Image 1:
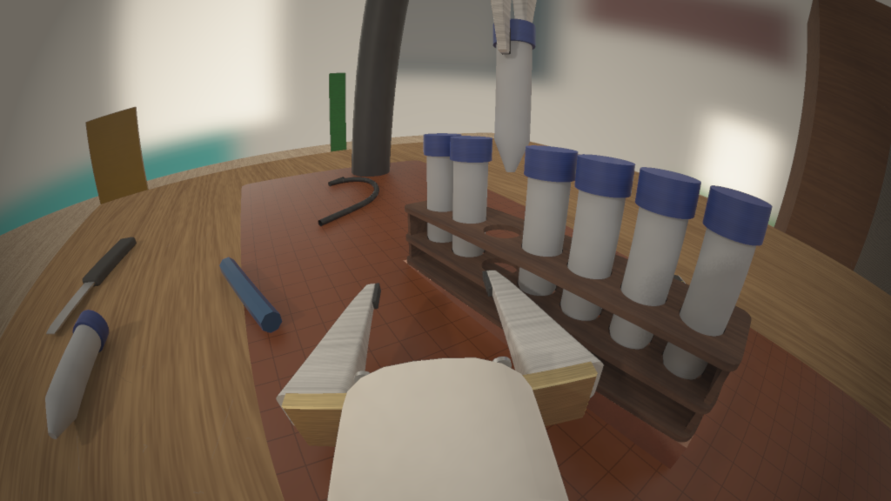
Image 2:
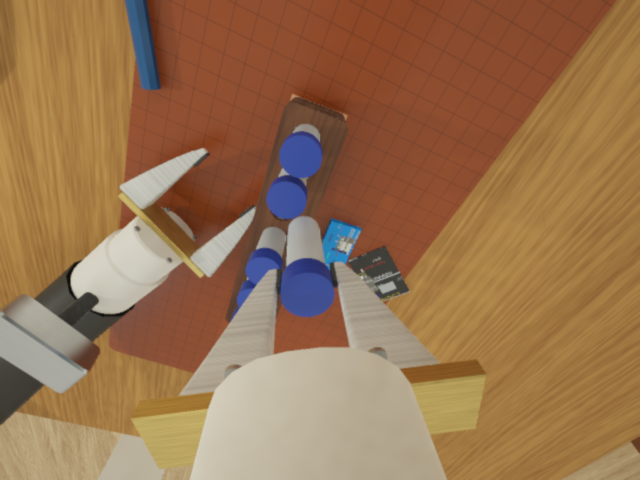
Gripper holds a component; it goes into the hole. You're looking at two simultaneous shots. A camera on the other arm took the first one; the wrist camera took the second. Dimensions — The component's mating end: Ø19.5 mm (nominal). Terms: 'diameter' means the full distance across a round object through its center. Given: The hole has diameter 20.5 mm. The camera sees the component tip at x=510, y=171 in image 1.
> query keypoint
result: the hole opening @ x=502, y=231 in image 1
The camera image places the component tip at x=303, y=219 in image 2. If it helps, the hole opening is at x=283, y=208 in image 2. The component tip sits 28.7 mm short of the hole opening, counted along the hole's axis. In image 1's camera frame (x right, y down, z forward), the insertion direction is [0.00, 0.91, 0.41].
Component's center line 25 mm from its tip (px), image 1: x=512, y=127
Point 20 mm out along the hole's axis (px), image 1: x=504, y=194
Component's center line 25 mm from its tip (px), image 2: x=304, y=236
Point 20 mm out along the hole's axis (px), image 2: x=279, y=220
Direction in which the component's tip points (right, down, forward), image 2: [-0.07, -0.44, 0.89]
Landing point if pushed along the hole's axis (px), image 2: x=305, y=203
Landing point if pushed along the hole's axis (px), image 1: x=507, y=220
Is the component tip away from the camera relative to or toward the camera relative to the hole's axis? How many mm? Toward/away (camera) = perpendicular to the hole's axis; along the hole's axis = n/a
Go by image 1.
Away, 17.5 mm
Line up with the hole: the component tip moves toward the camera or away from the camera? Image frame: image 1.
Toward
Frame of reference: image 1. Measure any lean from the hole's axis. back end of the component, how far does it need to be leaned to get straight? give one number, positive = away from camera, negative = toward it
-5.7°
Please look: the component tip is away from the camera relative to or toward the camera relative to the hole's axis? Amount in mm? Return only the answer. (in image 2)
Toward, 8.8 mm
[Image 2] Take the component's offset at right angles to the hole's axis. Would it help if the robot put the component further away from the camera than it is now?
Yes
